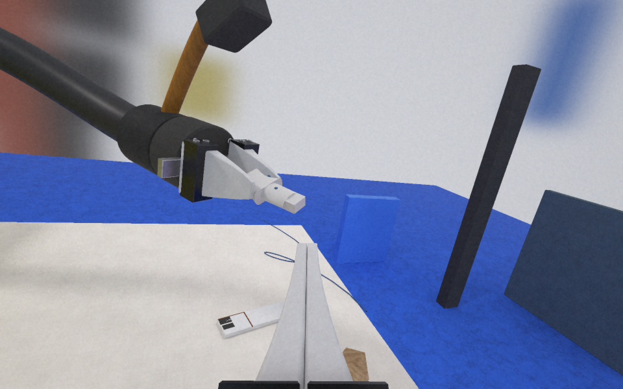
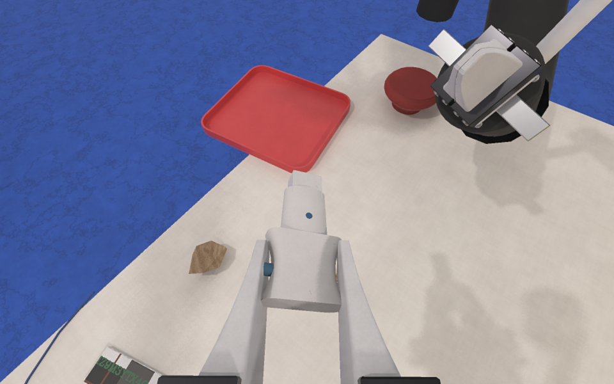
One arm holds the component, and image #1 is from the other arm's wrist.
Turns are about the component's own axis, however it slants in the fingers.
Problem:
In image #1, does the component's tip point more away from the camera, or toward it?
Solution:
toward
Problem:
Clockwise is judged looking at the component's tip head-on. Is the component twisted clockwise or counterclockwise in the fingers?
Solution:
counterclockwise
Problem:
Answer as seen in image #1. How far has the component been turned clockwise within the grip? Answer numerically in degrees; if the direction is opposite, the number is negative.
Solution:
-19
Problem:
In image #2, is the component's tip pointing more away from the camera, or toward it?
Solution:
away
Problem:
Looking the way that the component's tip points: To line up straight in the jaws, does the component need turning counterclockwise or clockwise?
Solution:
counterclockwise
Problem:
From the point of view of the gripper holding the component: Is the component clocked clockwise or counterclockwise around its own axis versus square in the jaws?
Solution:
clockwise
